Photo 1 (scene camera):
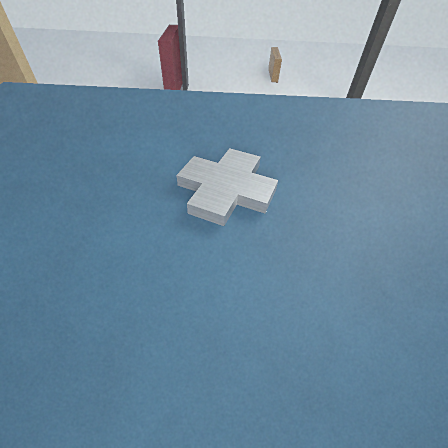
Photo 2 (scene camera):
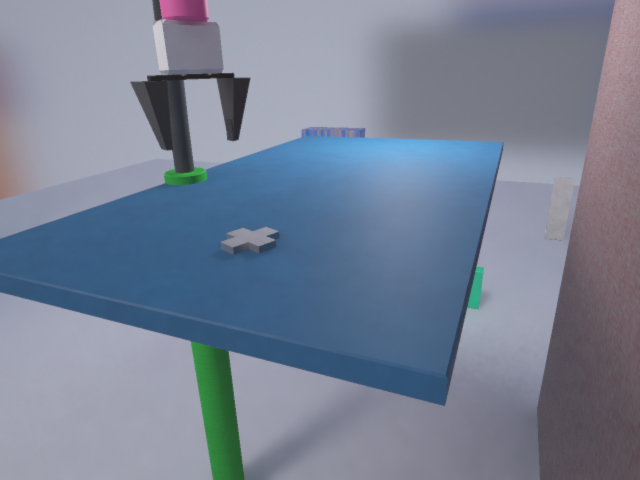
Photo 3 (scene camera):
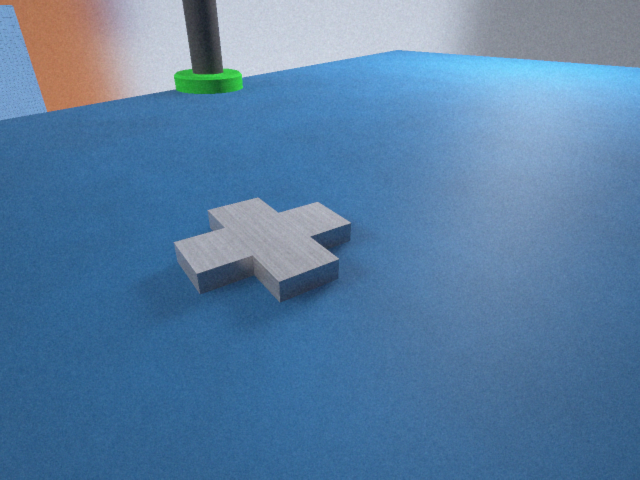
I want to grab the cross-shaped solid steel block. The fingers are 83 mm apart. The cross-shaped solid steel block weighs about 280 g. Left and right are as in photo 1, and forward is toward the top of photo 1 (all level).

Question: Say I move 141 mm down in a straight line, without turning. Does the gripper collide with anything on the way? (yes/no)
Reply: yes
